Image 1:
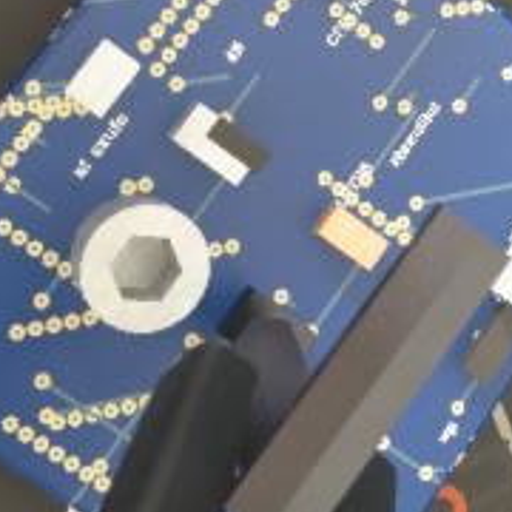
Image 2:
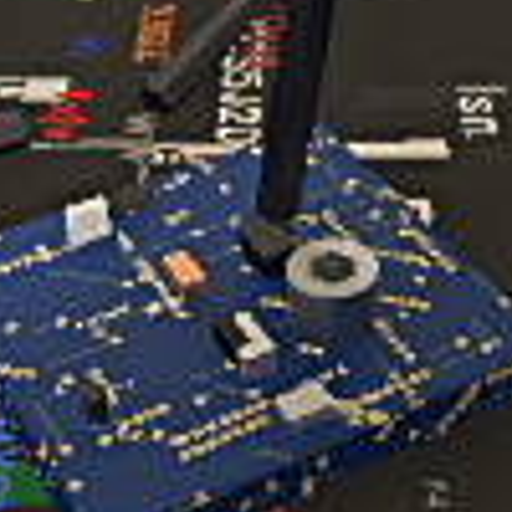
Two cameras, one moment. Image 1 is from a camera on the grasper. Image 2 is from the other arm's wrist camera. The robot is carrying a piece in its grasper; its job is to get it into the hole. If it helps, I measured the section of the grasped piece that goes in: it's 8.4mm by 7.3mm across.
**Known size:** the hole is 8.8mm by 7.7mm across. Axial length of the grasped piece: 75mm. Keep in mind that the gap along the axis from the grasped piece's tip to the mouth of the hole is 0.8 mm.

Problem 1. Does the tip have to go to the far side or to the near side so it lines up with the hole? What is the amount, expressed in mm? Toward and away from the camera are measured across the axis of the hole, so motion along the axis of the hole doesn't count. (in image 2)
15 mm to the near side
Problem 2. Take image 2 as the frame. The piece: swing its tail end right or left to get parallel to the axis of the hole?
left
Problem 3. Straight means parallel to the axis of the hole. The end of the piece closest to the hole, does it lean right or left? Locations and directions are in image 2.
It leans left.
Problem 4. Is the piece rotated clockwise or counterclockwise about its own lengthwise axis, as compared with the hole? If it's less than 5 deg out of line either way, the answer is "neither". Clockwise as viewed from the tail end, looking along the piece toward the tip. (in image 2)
neither
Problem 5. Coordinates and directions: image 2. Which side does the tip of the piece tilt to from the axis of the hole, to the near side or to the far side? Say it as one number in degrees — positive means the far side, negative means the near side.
7
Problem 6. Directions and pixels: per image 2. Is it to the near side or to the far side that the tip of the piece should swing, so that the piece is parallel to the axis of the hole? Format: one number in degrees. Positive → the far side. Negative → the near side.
-7
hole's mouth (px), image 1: (146, 268)
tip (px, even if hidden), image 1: (267, 348)
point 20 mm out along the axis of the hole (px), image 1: (173, 296)
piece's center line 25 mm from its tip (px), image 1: (273, 383)
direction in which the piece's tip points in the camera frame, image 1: [-0.21, 0.08, 0.97]
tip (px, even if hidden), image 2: (276, 208)
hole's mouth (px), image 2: (332, 267)
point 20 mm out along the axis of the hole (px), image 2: (330, 169)
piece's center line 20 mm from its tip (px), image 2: (290, 121)
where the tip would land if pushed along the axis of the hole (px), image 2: (277, 212)
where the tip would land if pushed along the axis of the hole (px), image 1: (265, 346)
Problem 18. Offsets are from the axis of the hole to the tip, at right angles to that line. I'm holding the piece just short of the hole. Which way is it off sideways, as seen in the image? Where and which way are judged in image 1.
Right.
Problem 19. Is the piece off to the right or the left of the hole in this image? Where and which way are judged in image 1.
The right
